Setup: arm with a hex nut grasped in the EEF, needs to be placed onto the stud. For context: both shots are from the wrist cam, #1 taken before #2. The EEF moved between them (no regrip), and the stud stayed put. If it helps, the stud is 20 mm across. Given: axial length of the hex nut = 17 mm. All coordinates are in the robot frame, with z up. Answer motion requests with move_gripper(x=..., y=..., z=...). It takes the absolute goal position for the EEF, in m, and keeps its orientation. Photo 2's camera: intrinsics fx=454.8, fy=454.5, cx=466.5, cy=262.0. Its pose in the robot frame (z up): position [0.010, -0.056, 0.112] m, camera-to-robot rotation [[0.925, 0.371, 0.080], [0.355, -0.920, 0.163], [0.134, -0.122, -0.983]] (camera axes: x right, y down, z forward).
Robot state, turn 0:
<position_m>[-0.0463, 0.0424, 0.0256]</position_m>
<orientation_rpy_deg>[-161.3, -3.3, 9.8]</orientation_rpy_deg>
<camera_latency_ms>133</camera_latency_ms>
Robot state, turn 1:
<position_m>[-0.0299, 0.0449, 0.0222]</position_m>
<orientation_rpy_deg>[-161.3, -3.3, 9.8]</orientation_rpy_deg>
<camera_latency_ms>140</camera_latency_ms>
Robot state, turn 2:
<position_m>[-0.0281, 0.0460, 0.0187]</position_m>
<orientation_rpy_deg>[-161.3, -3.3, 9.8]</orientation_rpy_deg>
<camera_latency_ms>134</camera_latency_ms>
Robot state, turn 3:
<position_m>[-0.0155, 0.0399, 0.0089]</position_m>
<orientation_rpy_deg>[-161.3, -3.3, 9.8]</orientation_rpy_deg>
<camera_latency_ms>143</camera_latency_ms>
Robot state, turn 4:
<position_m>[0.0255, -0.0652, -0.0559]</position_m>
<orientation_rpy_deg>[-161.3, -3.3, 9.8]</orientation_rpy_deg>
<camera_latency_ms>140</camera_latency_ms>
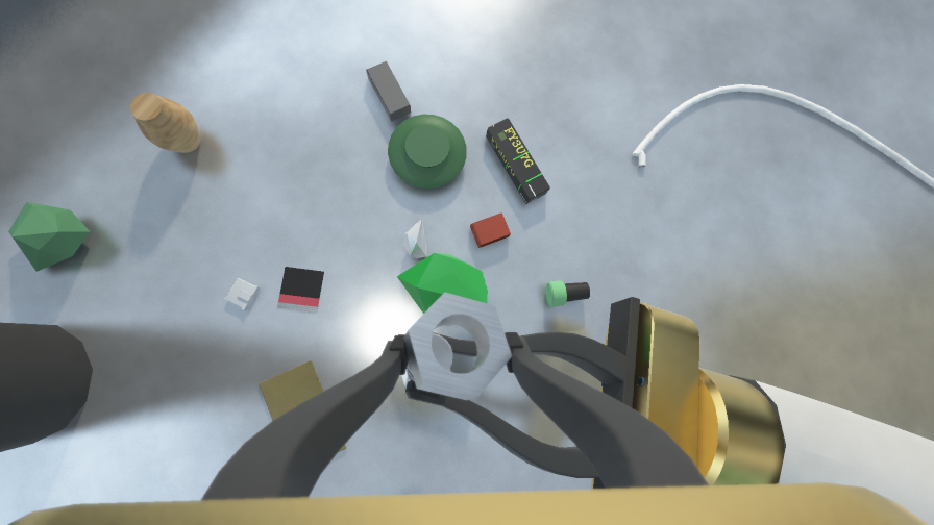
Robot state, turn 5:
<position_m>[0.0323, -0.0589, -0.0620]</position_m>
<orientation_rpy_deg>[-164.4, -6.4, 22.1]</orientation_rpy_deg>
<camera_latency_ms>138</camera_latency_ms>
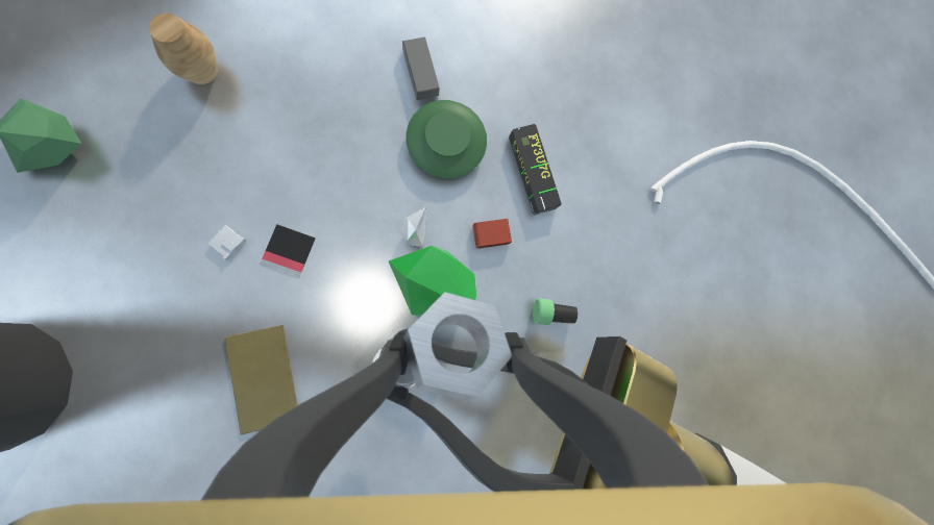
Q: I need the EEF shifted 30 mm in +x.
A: move_gripper(x=0.0623, y=-0.0589, z=-0.0620)
